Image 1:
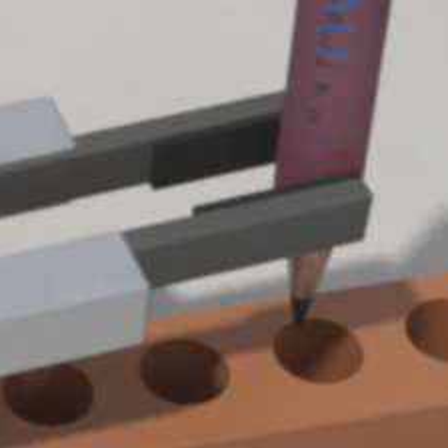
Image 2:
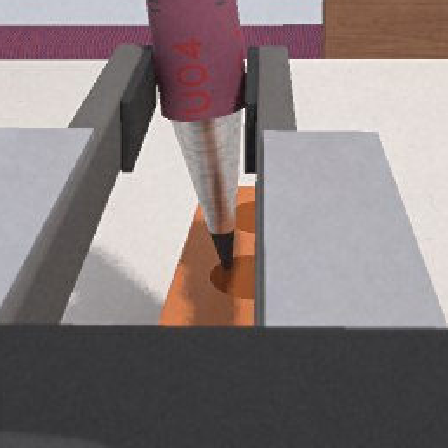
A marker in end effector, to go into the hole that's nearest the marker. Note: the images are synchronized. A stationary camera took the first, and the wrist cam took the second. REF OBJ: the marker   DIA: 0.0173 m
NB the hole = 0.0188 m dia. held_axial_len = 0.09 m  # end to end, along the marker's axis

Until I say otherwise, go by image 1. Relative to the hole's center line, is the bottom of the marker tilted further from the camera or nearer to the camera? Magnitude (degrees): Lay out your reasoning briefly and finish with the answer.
Bottom at (297,324)
50 mm back along its center line: (327,117)
If it were straight, that would be at (342,138)
The difference has a component of 18.6 px further from the camera
At about 3.41 px/mm, that's 18.6 / 3.41 = 5.5 mm
Its tail end leans asin(5.5 / 50) = 6° that way, so its bottom points nearer to the camera
=> Nearer, 6°
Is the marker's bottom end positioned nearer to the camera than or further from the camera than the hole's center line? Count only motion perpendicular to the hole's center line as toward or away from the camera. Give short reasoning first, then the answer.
Image 1: bottom at (297,324), hole at (318,350)
Image 2: bottom at (227,268), hole at (256,276)
Let g be the gap along the axis, d the offset away from image 1's camera, and s the offset to the right in image 1
s ≈ -5.3 mm
In image 1 it looks 4.4 mm out along the axis: 0.72 g + 0.7 d + 0.01 s = 4.4
In image 2 it looks -5.8 mm across the axis (right is positive): -0.84 d + 0.54 s = -5.8
Solving: g = 2.8 mm, d = 3.5 mm
=> Further
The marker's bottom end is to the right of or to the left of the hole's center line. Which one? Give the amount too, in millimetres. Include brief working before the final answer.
Bottom at (297,324), hole at (318,350)
Gap along the axis ≈ 2.8 mm
Pushed straight in, it lands at (295,333)
Its miss has a component of 26.1 px to the left
Scale that way ≈ 4.89 px/mm
Offset = 26.1 / 4.89 = 5.3 mm
=> Left, 5.3 mm
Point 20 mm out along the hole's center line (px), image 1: (335,280)
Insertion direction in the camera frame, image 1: [-0.01, 0.62, 0.78]
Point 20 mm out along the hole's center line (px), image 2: (257,181)
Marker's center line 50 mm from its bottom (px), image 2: (194,24)
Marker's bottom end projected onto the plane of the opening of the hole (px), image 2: (227,282)
